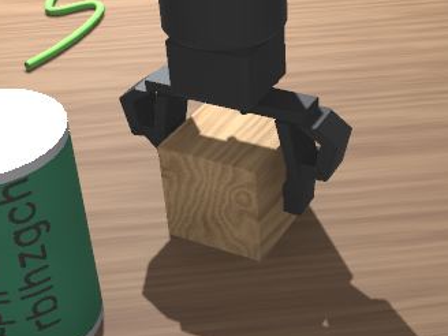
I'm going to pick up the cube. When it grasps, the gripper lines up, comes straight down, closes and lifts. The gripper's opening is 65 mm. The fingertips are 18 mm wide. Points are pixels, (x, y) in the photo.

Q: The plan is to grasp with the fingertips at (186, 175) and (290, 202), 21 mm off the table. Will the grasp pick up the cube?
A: Yes
